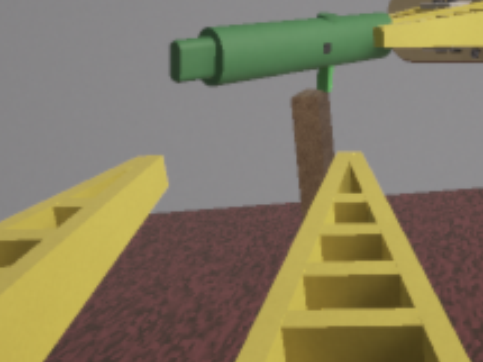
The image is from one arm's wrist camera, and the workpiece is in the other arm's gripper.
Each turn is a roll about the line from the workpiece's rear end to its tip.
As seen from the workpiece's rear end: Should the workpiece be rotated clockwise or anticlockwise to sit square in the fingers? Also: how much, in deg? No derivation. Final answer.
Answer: Clockwise, 13 degrees
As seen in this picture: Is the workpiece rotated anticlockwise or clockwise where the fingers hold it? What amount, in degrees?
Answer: Clockwise, 13 degrees
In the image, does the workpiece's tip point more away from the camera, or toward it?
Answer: Toward
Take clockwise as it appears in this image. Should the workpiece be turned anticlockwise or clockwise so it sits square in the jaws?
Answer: Anticlockwise
